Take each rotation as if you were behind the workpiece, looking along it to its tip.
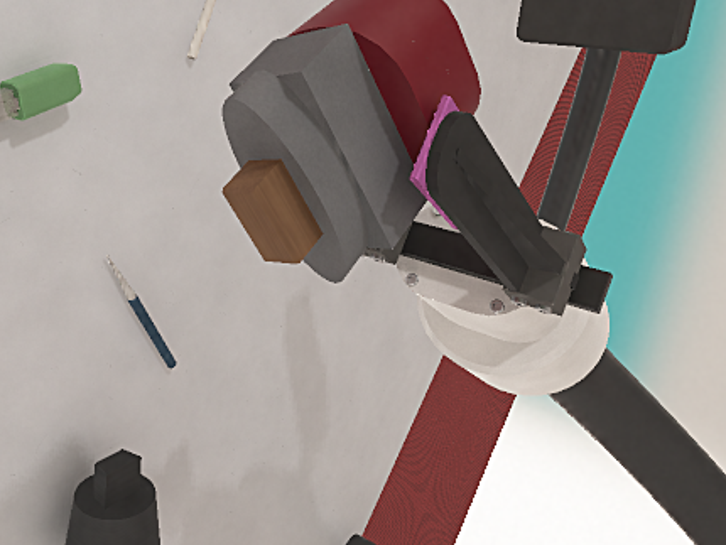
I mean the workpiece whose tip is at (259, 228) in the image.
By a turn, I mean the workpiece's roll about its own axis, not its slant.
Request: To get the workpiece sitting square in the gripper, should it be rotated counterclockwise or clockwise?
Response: counterclockwise

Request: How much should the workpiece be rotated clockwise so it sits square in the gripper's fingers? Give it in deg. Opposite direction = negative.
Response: -16
